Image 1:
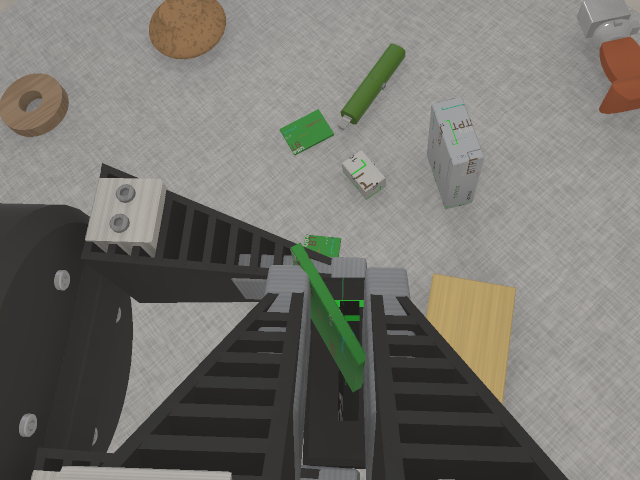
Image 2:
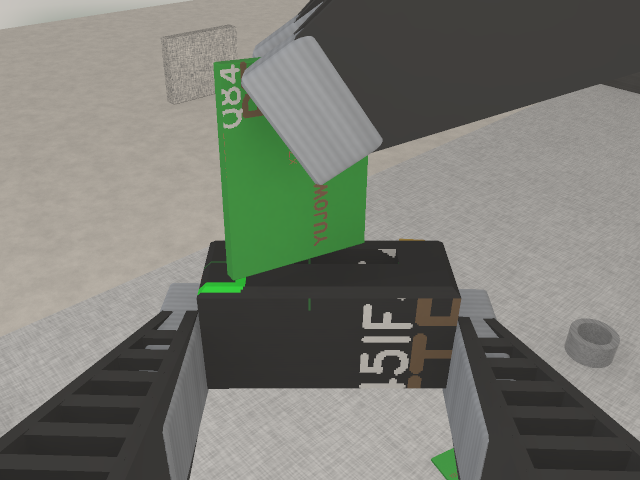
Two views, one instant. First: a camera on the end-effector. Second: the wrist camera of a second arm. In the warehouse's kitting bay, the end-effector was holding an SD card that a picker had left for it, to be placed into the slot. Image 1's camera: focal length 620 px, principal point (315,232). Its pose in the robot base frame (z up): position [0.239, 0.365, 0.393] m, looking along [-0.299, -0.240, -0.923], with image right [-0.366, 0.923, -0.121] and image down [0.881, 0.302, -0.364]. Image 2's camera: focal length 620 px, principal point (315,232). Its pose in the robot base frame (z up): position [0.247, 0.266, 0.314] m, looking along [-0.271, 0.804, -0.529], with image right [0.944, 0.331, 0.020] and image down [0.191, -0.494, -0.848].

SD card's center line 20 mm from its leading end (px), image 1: (328,318)

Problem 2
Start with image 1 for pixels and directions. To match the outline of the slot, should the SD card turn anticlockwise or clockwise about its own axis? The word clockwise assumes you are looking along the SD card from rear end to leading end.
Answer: Clockwise

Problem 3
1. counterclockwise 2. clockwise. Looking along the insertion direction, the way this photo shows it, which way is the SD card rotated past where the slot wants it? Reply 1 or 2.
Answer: 1
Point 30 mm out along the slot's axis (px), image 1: (336,326)
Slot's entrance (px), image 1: (349,358)
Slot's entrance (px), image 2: (319,256)
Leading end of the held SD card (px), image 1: (329,341)
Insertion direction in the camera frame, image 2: [-0.01, 0.85, 0.53]
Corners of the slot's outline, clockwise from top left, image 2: (242,248), (396,249), (399,263), (239,263)
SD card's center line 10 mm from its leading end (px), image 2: (298,201)
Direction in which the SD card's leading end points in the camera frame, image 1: [0.03, 0.38, 0.93]
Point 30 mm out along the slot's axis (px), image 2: (321,82)
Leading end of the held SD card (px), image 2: (299,258)

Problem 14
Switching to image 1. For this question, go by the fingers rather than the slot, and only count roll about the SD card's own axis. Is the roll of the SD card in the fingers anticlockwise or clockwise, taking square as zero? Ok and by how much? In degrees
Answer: 30.8° anticlockwise
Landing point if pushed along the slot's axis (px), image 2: (299,270)

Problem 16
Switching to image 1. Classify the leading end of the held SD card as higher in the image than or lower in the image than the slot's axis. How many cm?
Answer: 0.3 cm higher

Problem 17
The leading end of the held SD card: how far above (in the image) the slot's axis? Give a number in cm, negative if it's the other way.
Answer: 0.3
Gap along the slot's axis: 0.2 cm

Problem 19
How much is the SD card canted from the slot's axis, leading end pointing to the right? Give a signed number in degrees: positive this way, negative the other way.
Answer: -5.7

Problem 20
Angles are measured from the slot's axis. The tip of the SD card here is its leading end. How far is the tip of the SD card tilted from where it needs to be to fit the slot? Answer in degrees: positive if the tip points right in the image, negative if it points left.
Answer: -5.7°
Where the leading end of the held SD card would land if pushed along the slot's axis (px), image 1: (330,343)
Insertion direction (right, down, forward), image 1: [0.13, 0.38, 0.92]
